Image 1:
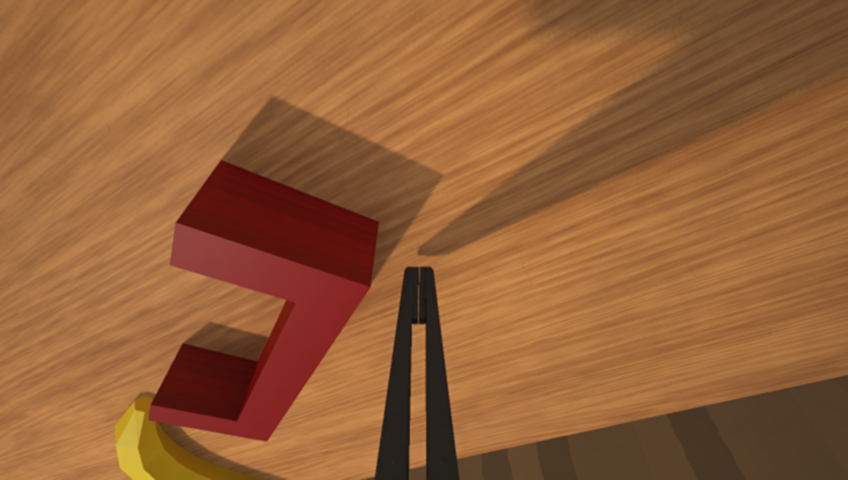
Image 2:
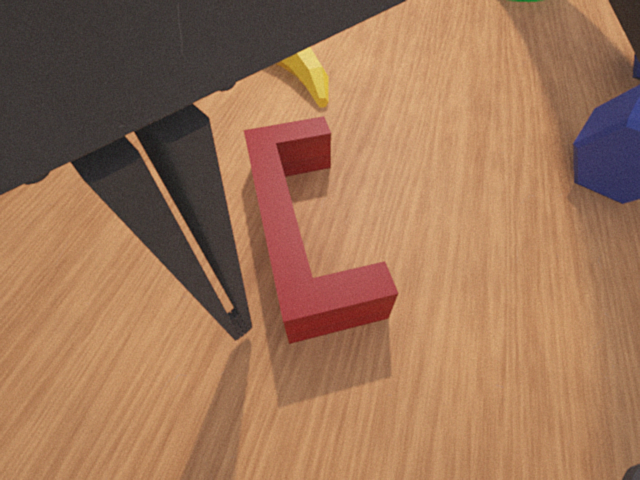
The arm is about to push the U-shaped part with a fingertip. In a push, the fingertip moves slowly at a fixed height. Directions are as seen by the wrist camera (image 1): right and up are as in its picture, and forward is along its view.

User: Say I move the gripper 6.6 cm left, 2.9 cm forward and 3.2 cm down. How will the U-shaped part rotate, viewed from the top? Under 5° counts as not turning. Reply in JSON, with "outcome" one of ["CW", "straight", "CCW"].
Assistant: {"outcome": "straight"}

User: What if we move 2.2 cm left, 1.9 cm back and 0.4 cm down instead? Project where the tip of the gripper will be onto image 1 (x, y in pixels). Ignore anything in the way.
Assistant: (345, 287)
